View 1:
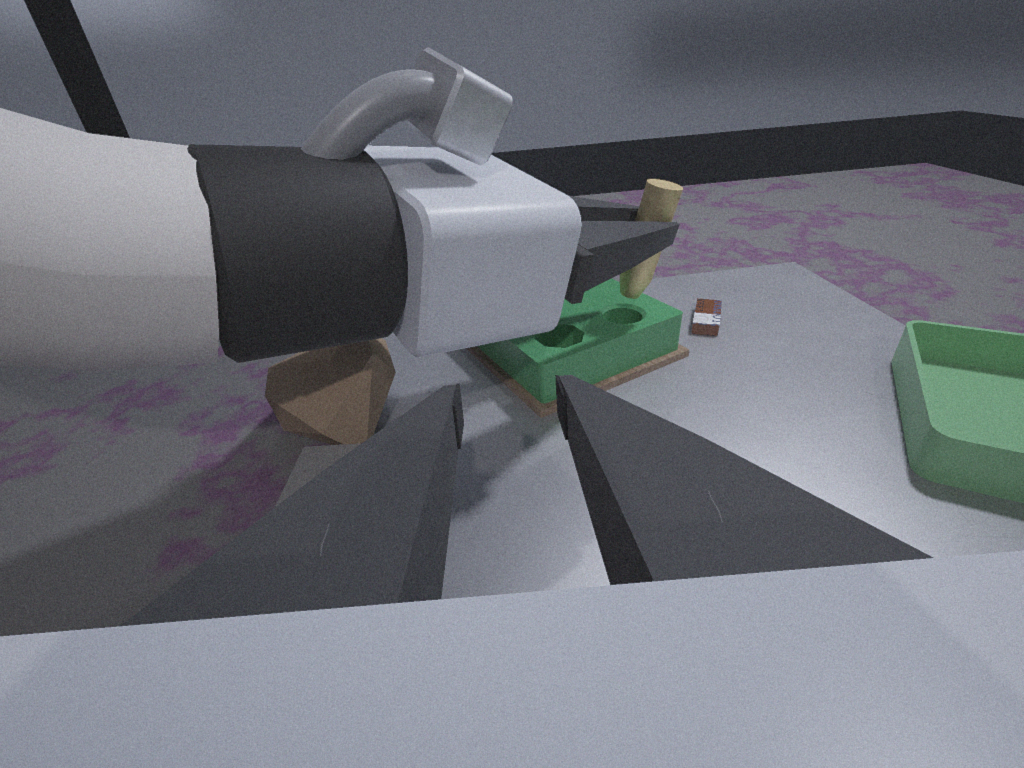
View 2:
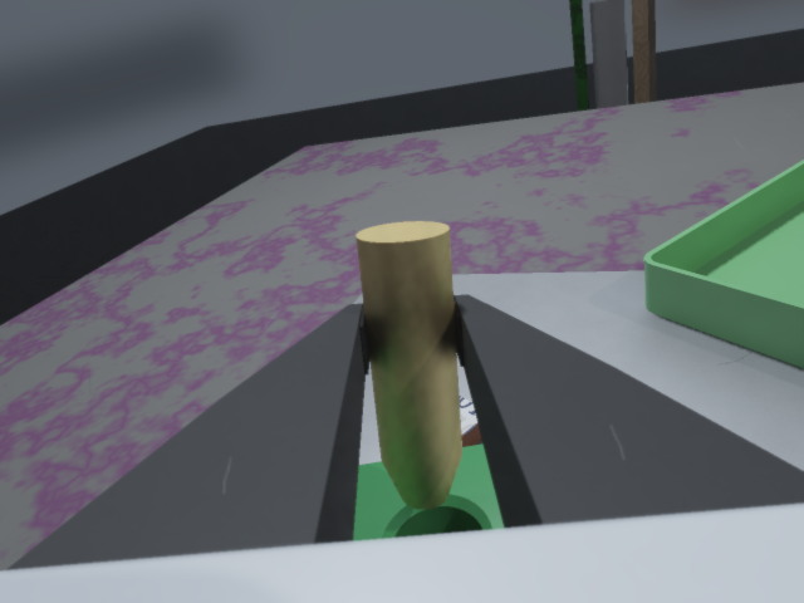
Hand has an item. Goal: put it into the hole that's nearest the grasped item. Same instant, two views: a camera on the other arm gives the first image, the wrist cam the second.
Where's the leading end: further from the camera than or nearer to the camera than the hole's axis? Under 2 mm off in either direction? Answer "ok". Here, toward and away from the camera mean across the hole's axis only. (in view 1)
Further
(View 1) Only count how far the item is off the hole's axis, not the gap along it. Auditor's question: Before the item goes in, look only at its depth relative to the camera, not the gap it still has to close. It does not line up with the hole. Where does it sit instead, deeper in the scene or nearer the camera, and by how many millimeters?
Deeper in the scene, 3.1 mm
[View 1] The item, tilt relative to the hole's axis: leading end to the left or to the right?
Left
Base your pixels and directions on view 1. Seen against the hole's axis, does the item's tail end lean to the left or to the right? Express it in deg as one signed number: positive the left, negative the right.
-13
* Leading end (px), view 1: (629, 294)
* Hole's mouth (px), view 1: (622, 313)
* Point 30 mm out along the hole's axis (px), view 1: (626, 262)
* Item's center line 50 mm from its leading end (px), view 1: (658, 205)
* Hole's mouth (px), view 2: (435, 540)
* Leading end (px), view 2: (425, 493)
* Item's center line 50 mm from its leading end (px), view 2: (406, 282)
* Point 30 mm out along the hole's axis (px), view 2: (406, 442)
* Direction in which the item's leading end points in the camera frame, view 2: [0.08, 0.94, 0.32]
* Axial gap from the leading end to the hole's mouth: 1.04 cm
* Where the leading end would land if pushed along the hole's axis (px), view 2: (434, 524)
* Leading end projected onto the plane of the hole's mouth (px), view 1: (628, 311)
